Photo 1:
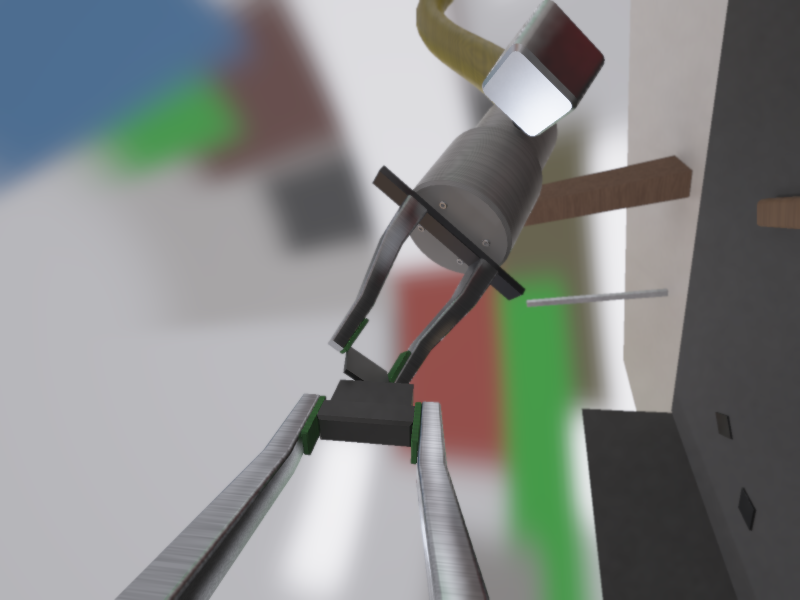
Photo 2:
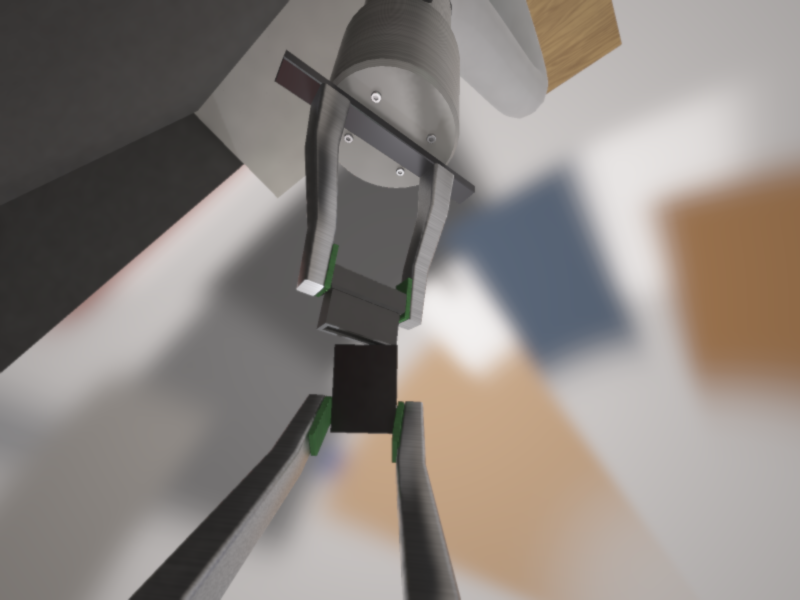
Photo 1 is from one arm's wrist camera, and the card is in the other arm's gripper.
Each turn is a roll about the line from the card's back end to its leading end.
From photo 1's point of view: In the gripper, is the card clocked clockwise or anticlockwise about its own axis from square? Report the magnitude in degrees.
1° anticlockwise
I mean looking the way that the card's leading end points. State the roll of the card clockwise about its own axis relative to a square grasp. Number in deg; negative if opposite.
1
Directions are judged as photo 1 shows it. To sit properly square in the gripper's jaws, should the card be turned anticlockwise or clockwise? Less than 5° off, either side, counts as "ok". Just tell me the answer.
ok
